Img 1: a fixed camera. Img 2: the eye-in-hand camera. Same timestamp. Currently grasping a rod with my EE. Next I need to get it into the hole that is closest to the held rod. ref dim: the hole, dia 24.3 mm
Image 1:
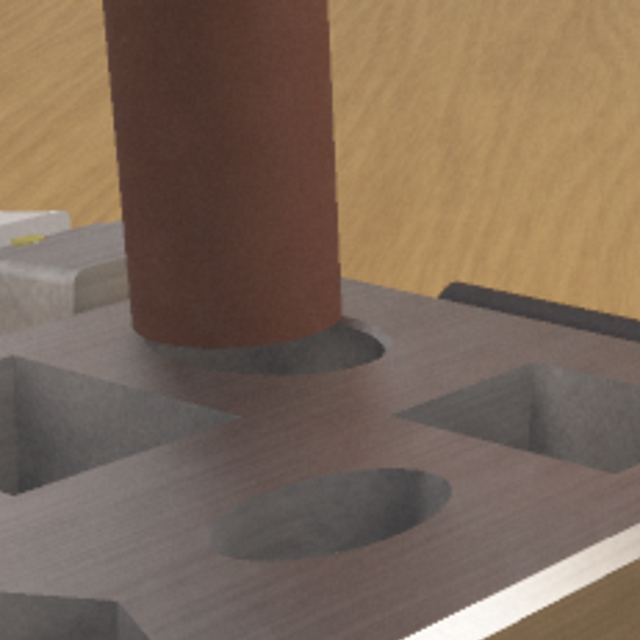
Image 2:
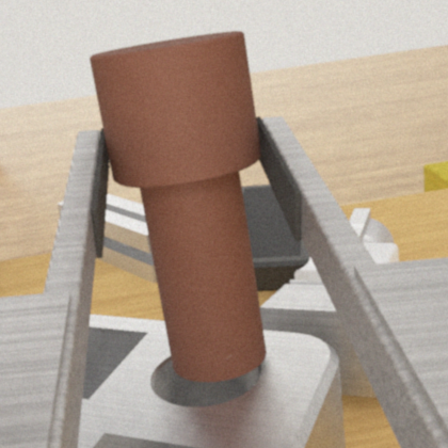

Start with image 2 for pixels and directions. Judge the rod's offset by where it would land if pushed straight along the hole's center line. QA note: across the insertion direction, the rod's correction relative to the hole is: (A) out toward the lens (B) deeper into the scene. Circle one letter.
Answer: A
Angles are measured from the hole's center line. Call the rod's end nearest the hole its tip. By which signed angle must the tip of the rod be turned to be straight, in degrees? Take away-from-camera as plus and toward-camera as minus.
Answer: +4°
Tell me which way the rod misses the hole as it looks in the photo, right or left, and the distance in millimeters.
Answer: Right, 3.7 millimeters
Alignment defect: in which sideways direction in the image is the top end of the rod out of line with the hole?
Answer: Left
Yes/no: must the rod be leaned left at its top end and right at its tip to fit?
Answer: no
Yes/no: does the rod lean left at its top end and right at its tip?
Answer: yes
